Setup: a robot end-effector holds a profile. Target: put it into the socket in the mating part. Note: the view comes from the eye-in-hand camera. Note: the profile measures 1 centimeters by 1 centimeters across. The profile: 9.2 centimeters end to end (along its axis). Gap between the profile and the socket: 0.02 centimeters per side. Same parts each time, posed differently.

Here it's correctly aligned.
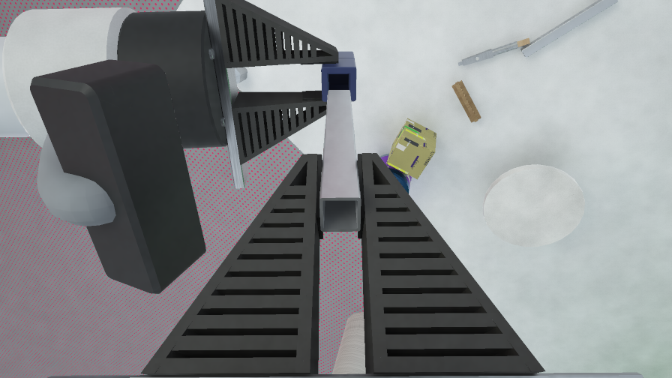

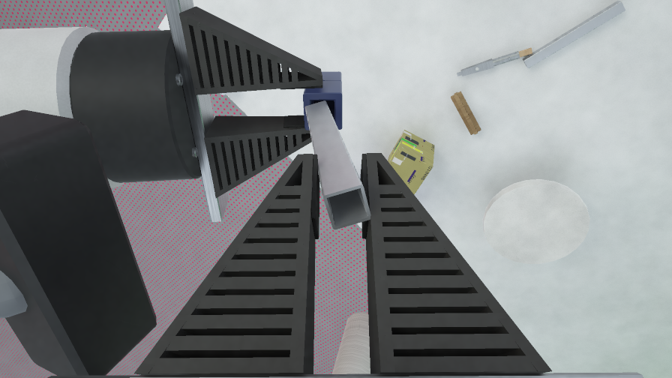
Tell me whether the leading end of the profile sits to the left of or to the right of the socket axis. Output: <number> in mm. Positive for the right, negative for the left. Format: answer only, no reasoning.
-2.1
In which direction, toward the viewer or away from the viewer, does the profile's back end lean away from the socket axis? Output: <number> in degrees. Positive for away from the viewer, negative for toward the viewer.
-5.8
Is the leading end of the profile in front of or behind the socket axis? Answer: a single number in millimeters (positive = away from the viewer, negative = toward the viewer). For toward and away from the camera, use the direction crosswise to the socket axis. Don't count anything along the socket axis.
0.5
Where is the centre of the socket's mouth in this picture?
[323, 112]
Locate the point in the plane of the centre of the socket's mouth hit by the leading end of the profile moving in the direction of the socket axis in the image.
[318, 112]
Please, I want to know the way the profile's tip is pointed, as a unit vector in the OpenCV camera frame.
[-0.12, -0.42, 0.90]
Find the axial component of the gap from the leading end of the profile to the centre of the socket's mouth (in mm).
1.6

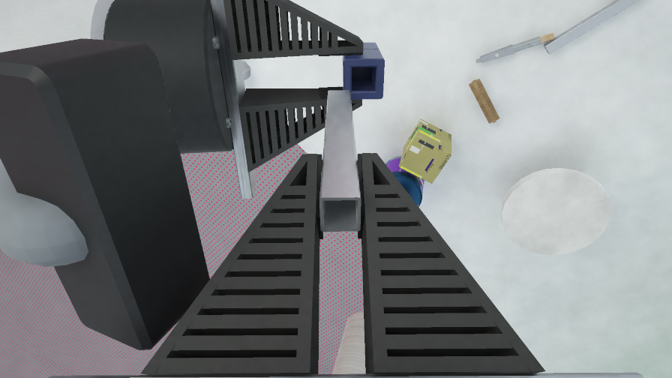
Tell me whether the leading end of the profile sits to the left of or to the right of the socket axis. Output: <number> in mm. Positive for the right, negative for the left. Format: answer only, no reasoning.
-11.9
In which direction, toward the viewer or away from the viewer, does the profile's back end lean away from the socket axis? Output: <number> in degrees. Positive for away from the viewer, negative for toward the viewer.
0.0
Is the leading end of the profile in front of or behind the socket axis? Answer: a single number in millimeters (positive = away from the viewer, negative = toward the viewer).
8.2
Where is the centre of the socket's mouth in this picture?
[363, 79]
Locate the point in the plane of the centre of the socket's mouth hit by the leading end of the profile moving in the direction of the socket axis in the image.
[339, 101]
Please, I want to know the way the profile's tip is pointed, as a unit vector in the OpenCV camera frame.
[0.00, -0.50, 0.87]
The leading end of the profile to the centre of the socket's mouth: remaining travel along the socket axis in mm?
Unclear when looking along the axis: probably 0 to 12 mm. A look from the side would help.

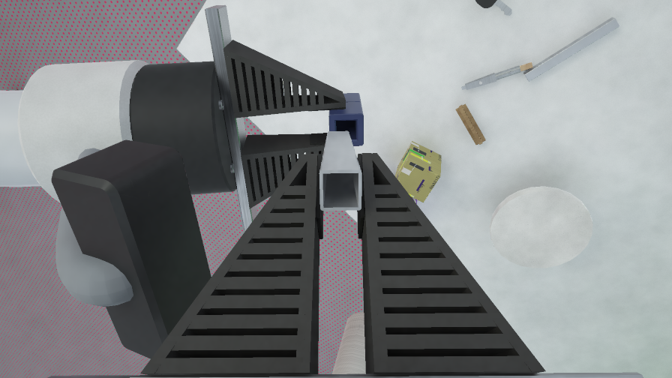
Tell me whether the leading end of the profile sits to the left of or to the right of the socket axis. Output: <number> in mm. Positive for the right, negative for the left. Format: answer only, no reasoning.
-4.1
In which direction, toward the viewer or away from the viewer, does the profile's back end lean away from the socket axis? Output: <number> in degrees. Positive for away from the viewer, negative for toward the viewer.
-14.5
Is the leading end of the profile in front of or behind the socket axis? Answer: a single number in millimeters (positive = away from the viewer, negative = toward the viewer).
-2.1
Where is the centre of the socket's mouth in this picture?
[346, 130]
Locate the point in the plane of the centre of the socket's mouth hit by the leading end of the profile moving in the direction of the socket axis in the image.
[338, 127]
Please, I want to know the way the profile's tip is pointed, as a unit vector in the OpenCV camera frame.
[0.00, -0.24, 0.97]
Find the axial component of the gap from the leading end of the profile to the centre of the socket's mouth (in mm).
20.3

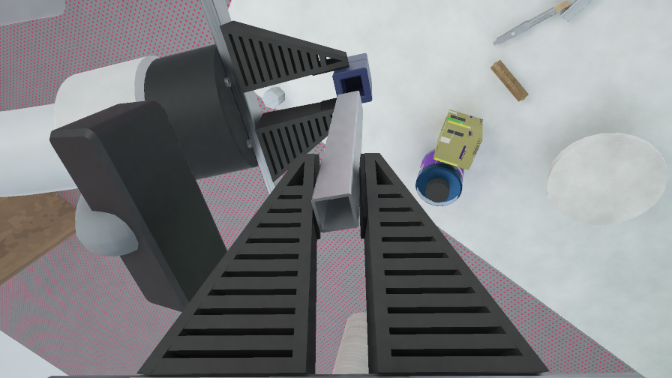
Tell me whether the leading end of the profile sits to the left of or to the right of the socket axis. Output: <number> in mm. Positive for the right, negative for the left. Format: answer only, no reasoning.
0.0
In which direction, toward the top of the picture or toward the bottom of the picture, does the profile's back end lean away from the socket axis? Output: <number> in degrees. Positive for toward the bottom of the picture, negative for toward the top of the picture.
0.0
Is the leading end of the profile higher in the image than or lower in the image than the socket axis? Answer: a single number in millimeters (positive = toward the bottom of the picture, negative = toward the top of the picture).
0.0
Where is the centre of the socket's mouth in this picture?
[352, 88]
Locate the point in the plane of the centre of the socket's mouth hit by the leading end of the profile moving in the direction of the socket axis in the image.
[352, 88]
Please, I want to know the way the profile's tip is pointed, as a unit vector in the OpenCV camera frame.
[0.07, -0.49, 0.87]
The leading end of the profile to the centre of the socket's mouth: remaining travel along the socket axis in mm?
Unclear when looking along the axis: probably 19 to 40 mm. A look from the side would help.

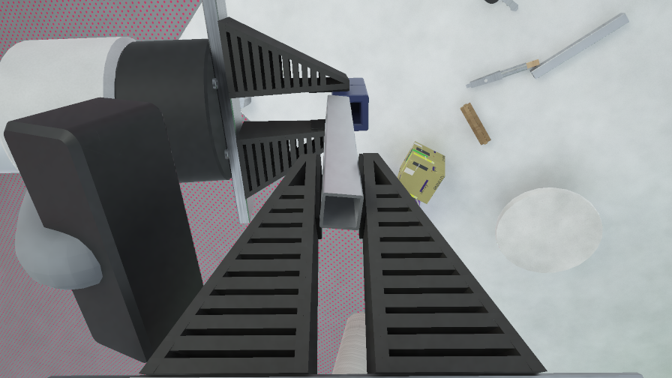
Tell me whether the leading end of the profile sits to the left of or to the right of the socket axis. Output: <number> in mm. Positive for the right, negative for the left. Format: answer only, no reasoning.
-5.7
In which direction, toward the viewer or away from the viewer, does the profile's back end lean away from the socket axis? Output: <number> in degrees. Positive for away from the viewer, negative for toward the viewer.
0.7
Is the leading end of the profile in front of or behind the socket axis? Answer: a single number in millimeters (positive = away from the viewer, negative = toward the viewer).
-6.0
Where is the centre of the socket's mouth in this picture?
[350, 113]
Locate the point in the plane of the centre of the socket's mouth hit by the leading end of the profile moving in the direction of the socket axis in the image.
[337, 101]
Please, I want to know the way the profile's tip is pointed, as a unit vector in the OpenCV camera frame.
[-0.01, -0.47, 0.88]
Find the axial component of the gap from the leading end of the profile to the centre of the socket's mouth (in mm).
8.4

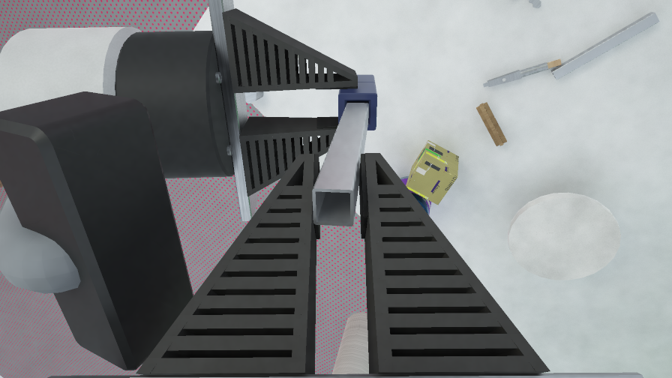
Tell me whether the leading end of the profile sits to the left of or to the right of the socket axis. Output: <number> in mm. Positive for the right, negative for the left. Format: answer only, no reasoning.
0.0
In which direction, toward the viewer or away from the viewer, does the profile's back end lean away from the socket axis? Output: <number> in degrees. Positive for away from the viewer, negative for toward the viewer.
-2.9
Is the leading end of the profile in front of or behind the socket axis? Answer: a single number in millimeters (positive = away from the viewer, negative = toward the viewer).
0.0
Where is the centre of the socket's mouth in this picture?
[357, 112]
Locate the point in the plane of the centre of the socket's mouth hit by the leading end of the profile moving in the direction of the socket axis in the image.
[357, 112]
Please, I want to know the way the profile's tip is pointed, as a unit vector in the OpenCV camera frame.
[0.11, -0.42, 0.90]
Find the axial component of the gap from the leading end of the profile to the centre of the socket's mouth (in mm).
2.0

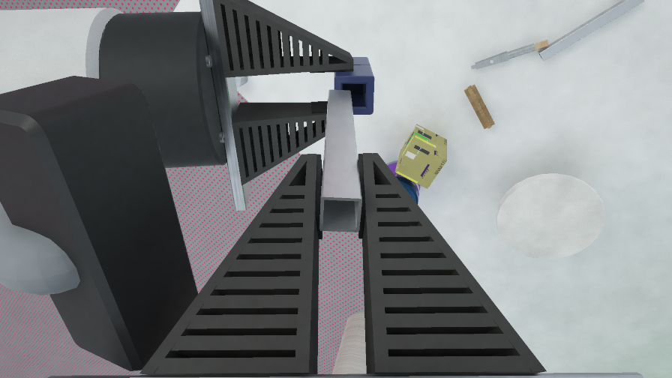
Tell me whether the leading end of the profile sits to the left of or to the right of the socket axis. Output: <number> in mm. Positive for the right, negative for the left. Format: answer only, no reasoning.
-6.8
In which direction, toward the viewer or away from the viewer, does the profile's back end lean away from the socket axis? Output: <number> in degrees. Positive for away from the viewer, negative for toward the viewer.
0.0
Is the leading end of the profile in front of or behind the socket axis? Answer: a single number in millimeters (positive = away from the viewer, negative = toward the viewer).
1.7
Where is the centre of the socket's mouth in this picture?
[354, 96]
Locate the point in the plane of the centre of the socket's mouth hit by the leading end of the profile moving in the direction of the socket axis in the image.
[339, 100]
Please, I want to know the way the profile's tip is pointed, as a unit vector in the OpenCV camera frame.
[0.00, -0.50, 0.86]
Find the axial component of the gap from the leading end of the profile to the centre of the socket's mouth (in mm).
0.1
